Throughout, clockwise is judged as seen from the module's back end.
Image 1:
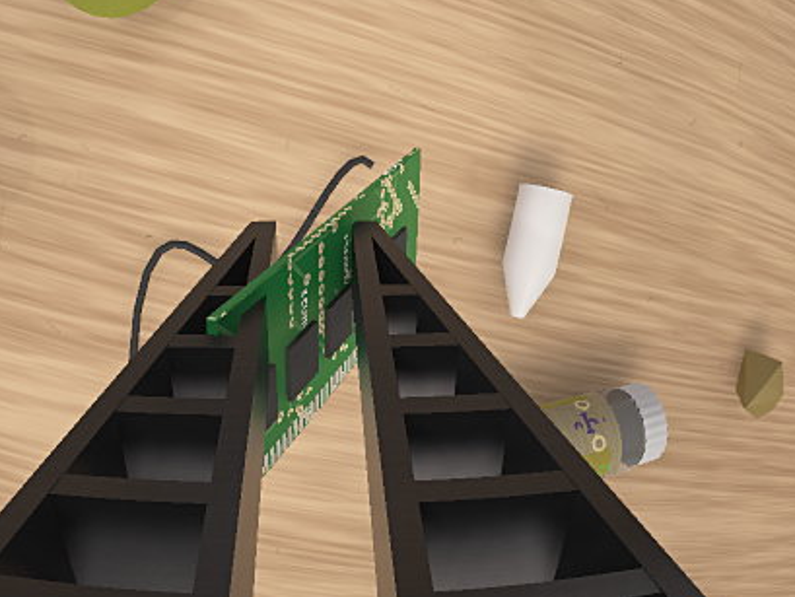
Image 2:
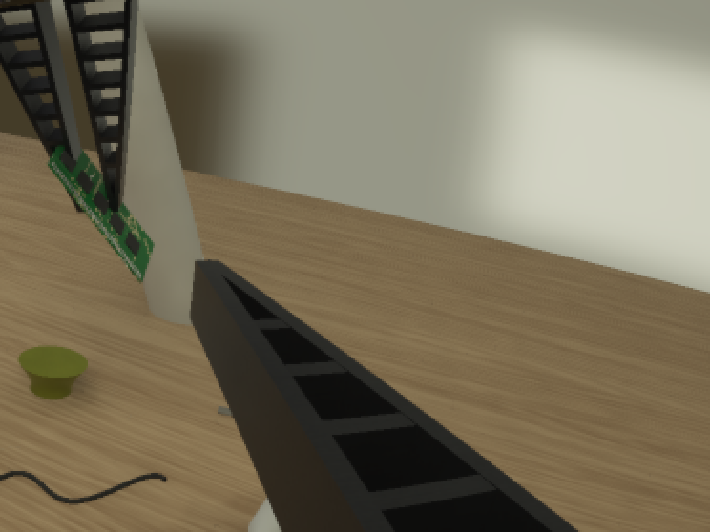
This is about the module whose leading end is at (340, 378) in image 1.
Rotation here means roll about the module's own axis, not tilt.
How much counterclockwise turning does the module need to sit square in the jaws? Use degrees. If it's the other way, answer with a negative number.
26
